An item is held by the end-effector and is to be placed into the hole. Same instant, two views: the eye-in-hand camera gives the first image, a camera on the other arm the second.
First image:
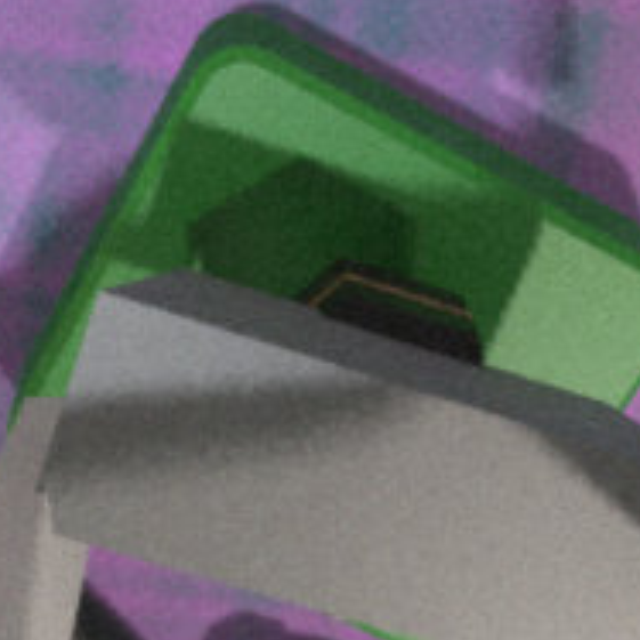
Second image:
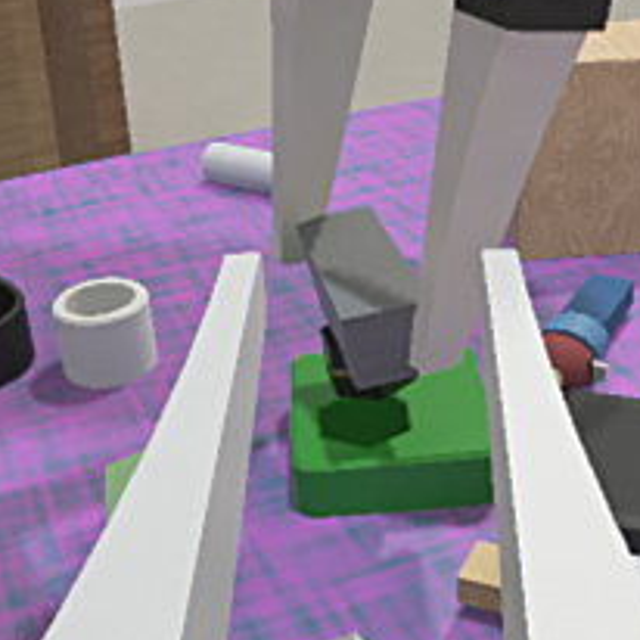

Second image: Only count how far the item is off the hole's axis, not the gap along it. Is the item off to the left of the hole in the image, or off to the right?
It's off to the right.
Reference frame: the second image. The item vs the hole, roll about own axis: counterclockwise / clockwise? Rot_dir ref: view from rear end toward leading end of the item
Counterclockwise
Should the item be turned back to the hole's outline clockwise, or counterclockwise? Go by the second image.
clockwise
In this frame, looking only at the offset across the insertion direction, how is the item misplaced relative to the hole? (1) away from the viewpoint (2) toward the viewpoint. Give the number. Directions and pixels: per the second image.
1
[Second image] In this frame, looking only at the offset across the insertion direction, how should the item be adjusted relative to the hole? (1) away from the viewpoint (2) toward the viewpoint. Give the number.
2
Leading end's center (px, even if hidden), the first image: [363, 371]
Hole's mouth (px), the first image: [303, 285]
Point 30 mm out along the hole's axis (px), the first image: [316, 404]
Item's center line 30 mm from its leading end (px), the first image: [391, 487]
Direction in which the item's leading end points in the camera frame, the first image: [-0.07, -0.37, 0.92]
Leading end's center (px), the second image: [372, 377]
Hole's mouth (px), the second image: [364, 418]
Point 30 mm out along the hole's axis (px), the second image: [358, 316]
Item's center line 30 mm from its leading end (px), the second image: [359, 276]
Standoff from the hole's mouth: 7 mm
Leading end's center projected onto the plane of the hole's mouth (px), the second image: [373, 400]
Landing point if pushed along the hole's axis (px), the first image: [358, 343]
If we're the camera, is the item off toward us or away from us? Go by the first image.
away from us
